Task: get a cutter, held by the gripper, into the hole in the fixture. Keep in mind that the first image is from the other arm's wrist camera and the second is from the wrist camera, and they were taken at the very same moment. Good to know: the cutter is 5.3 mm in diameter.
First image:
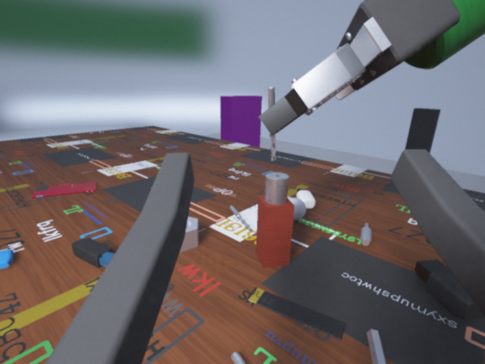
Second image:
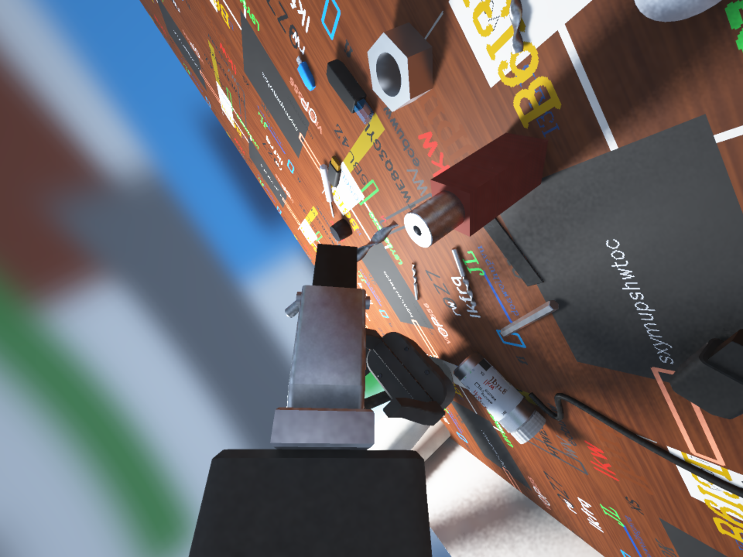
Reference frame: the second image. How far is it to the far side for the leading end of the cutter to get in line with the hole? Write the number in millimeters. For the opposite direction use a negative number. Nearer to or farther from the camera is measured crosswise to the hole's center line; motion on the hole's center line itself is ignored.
7
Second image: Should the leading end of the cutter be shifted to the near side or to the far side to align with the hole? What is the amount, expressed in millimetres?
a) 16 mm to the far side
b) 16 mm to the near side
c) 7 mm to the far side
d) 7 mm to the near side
c
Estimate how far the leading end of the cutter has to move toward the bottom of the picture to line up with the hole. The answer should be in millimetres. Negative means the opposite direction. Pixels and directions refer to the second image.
9
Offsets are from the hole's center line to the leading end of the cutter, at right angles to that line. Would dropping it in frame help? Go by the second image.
Yes
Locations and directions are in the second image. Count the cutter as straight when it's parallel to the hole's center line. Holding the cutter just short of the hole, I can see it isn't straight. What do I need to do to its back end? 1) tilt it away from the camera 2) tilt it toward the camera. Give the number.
2
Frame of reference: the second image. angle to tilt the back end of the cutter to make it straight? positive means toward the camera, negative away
+20°
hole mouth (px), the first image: [277, 175]
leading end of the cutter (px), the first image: [273, 159]
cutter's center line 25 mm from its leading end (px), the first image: [272, 135]
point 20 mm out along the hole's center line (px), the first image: [278, 152]
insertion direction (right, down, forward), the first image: [-0.02, 0.94, 0.33]
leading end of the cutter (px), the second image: [395, 222]
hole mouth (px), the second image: [417, 230]
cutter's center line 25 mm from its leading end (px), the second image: [354, 258]
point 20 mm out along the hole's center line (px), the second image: [386, 251]
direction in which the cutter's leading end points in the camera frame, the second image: [0.77, -0.64, -0.05]
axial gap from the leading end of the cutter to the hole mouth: 11 mm
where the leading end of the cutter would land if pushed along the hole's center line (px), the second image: [413, 211]
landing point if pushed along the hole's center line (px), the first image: [272, 171]
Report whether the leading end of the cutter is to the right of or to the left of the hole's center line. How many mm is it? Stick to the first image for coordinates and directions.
4 mm left
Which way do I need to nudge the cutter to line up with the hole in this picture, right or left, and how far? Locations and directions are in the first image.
Right, 4 mm
